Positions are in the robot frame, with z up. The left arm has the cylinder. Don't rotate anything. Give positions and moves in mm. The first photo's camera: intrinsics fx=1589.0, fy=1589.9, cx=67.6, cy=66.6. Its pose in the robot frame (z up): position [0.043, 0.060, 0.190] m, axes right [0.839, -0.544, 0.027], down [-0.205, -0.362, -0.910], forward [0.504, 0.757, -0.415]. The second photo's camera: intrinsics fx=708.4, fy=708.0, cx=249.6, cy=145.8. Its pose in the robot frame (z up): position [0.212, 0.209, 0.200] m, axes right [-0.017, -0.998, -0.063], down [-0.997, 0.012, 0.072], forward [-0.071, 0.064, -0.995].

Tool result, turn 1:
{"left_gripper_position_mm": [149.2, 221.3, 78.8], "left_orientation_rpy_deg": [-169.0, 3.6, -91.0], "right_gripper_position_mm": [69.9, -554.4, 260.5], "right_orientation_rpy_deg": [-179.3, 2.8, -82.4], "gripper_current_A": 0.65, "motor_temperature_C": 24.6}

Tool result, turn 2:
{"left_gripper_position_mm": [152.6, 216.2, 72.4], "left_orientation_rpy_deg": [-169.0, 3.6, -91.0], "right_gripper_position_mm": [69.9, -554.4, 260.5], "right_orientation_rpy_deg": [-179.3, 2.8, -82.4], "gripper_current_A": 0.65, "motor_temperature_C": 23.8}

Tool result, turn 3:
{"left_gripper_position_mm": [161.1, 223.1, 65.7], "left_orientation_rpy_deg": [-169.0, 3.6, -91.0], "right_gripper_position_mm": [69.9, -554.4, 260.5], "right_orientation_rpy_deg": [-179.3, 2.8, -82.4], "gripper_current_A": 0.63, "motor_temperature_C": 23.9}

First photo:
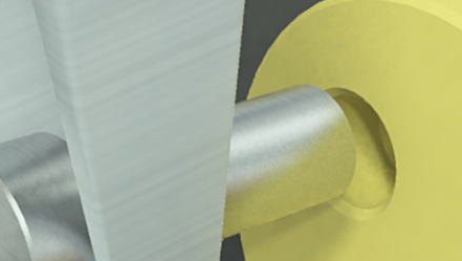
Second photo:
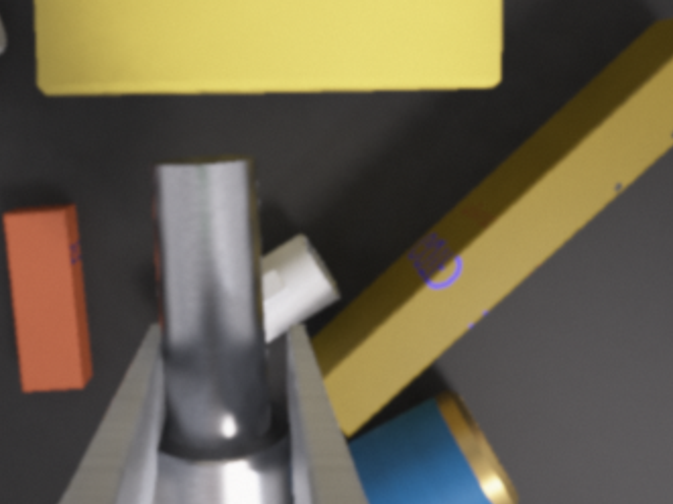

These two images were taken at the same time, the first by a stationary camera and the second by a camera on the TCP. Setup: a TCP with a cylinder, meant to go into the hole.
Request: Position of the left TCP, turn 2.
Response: [152.6, 216.2, 72.4]
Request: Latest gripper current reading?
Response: 0.63 A
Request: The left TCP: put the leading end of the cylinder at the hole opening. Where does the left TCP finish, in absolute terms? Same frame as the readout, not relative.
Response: [173.3, 227.5, 58.2]
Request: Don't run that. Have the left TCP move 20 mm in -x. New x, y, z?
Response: [141.1, 223.1, 65.7]
